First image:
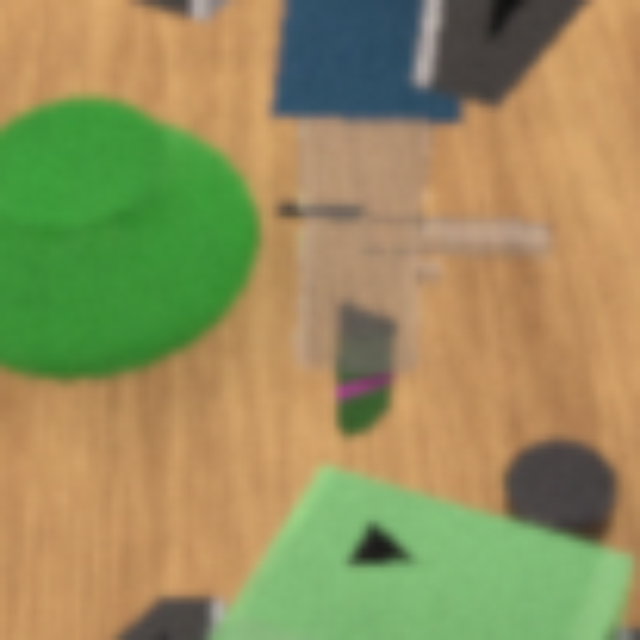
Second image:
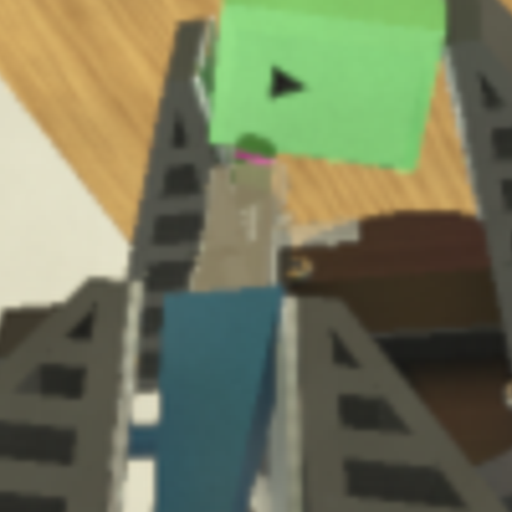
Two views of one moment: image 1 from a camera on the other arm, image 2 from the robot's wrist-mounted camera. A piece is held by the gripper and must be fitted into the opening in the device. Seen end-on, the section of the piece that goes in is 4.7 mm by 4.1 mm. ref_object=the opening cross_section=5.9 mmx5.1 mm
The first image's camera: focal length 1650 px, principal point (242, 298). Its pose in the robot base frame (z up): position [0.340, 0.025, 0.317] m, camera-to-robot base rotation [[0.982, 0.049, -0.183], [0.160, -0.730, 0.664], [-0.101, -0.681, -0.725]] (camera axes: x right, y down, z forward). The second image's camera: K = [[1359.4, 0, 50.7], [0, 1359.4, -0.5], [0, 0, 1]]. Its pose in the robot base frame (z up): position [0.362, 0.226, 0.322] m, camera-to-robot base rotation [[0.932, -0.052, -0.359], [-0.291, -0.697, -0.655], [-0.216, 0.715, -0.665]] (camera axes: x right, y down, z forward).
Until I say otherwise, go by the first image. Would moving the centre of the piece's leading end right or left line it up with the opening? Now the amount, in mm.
2.4 mm right
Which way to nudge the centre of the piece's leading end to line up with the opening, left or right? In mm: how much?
2.4 mm right
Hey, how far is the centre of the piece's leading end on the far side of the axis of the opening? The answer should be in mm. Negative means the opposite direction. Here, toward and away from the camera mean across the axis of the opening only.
0.8
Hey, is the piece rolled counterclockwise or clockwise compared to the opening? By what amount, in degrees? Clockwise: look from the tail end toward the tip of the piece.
Hard to tell from this view: probably between 11° counterclockwise and 45° counterclockwise. A closer look or another angle would help.
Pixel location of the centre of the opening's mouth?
(378, 549)
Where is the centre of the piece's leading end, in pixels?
(353, 429)
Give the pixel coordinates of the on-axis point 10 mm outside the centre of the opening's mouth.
(384, 451)
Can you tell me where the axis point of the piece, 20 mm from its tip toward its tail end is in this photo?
(363, 202)
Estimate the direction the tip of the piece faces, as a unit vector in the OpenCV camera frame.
[0.01, 0.82, 0.58]
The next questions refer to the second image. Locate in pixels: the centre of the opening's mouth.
(283, 84)
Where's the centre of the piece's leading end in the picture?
(255, 138)
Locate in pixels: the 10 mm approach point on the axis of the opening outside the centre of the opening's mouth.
(277, 134)
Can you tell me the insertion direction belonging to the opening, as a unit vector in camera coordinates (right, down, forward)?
[0.21, -0.55, 0.81]
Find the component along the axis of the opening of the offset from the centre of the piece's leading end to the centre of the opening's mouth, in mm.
11.3
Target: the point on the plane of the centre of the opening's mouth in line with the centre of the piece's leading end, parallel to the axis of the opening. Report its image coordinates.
(263, 82)
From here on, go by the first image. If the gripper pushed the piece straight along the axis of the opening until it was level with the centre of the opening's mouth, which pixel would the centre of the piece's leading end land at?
(348, 540)
